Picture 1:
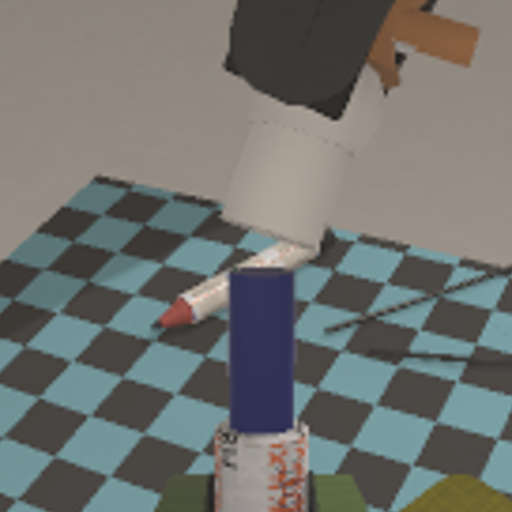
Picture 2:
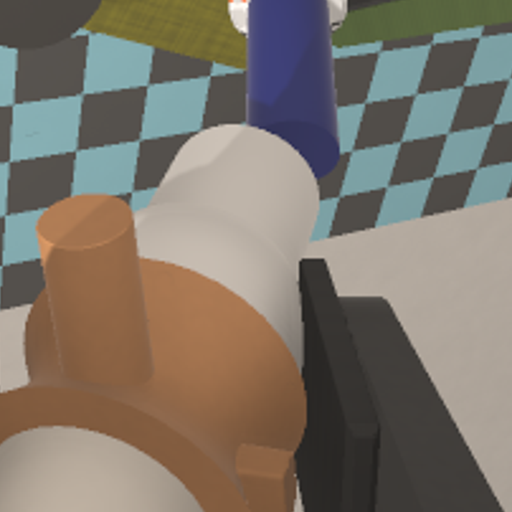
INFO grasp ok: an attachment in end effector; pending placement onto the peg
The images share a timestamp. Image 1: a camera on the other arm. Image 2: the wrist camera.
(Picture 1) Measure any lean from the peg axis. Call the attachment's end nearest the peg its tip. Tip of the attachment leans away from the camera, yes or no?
No
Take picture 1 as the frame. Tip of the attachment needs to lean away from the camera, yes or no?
Yes
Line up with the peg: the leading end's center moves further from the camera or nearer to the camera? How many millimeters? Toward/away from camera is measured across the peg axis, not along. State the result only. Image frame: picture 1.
4.3 mm nearer
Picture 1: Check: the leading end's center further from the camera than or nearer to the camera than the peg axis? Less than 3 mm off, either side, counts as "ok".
Further
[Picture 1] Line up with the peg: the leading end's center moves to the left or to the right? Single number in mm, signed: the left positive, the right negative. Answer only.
+0.9
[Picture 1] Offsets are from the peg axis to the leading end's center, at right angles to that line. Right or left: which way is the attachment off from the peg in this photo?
It's off to the right.
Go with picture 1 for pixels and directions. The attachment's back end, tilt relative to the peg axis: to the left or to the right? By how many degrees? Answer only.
18° right
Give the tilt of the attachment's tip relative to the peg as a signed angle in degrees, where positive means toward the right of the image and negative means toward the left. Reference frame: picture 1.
-18°
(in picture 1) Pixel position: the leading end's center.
(268, 235)
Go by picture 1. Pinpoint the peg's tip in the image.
(261, 271)
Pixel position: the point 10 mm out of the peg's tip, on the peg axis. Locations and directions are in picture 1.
(262, 195)
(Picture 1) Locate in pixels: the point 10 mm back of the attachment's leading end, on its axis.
(292, 164)
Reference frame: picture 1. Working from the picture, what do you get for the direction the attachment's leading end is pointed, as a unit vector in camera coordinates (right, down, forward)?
[-0.32, 0.95, 0.01]
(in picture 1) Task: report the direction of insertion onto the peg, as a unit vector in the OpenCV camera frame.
[0.00, 0.99, 0.16]
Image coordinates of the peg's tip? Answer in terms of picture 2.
(292, 153)
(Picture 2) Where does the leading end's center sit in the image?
(244, 189)
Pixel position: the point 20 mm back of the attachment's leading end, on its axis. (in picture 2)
(181, 332)
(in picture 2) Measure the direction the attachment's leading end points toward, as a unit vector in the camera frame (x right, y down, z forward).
[0.32, -0.40, 0.86]
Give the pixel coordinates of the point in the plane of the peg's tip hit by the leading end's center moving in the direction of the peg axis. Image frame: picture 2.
(245, 154)
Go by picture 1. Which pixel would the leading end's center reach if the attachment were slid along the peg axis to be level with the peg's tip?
(268, 266)
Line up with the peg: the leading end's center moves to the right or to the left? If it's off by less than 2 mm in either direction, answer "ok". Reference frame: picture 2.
Right
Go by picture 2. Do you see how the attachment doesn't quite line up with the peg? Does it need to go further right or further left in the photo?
It needs to go further right.
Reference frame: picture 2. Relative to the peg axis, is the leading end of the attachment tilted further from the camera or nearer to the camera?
Further
